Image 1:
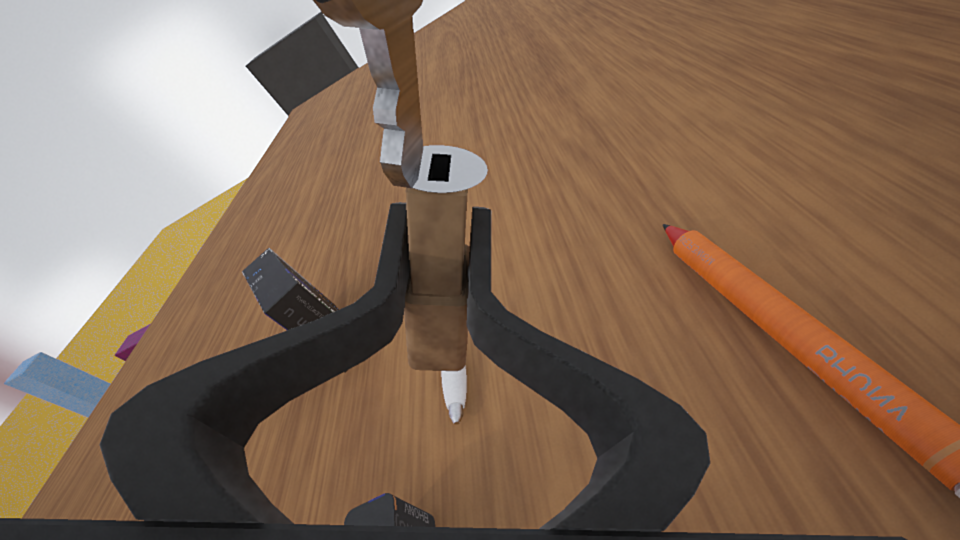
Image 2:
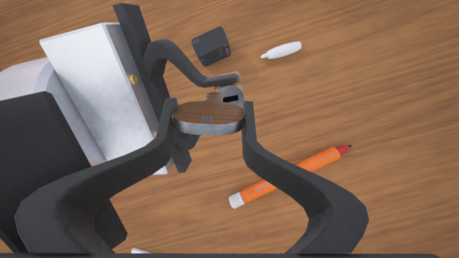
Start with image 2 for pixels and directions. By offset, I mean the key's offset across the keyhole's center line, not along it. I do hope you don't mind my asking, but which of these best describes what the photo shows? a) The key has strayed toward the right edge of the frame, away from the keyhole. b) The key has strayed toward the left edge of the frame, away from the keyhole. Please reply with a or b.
b
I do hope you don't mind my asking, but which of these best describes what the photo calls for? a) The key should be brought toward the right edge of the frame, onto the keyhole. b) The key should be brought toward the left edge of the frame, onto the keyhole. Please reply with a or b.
a
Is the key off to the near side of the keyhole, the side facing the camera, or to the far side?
near
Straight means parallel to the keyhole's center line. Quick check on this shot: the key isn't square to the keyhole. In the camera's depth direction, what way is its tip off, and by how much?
Away from the camera, 3°
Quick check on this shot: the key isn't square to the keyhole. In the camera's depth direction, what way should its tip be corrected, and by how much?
Toward the camera, 3°
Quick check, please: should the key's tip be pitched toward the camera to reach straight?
Yes
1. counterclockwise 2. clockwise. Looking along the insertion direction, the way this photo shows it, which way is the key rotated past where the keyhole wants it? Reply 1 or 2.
2
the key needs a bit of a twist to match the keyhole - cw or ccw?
ccw
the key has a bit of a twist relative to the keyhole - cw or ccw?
cw
